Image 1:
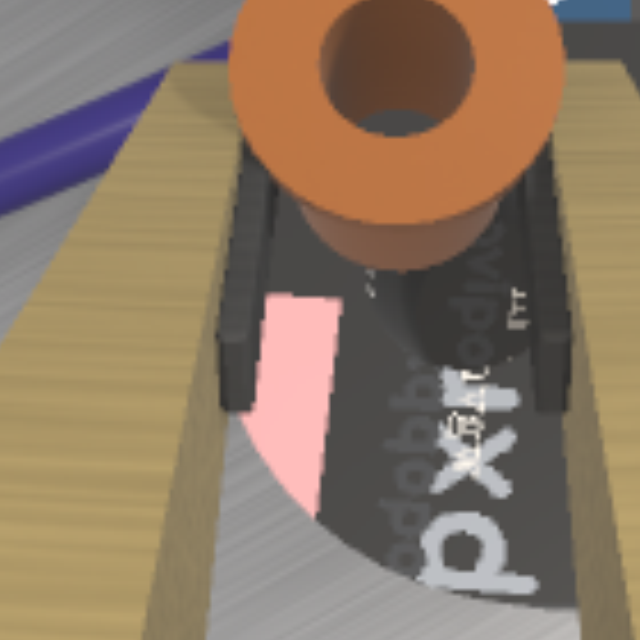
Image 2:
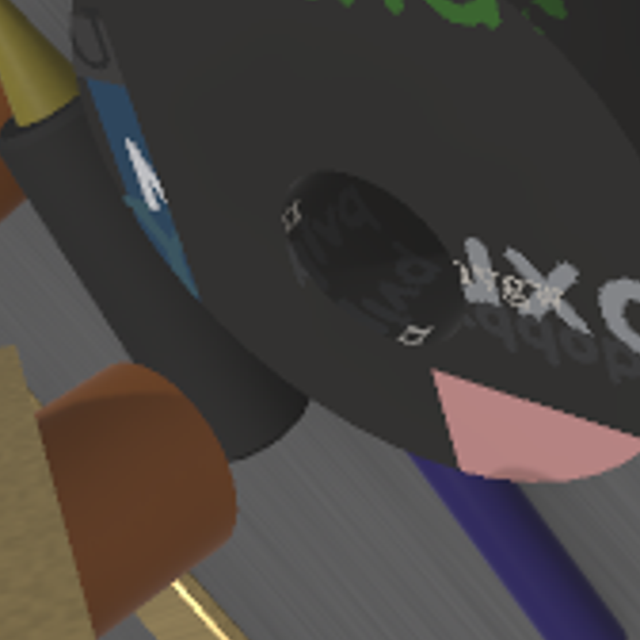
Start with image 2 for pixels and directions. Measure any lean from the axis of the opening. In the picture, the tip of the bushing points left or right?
right
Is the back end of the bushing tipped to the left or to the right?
left
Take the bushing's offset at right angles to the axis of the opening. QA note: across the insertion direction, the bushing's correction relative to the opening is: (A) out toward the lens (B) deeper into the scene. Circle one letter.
A
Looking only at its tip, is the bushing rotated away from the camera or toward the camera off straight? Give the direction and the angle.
Away from the camera, 8°
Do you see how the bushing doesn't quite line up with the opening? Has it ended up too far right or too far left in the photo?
It's ended up too far left.
